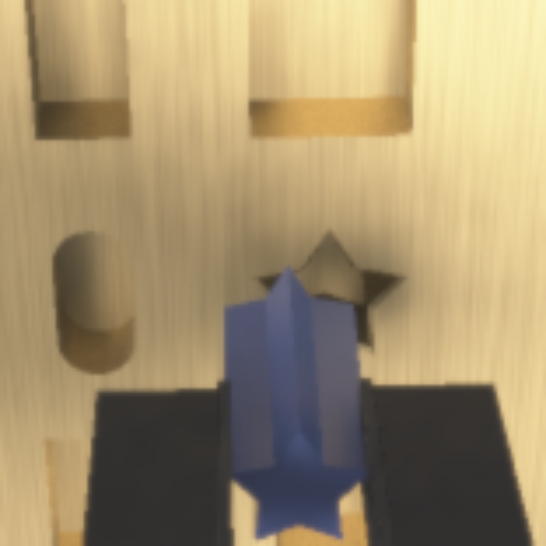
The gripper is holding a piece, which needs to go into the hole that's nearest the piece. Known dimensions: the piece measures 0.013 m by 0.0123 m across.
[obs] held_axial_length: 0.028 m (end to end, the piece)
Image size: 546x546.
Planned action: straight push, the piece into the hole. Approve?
No. Move the piece 4.3 mm to the right and 3.5 mm away from the viewer. Then slide it straight in.
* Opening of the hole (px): (328, 300)
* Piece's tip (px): (288, 323)
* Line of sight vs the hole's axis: 32°
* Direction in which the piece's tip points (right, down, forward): [0.00, -0.58, 0.81]
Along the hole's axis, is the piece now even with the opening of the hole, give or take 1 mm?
No
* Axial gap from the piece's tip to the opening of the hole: 9.4 mm
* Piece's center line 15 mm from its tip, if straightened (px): (293, 409)
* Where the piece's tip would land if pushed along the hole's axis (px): (285, 274)
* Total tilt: 0°
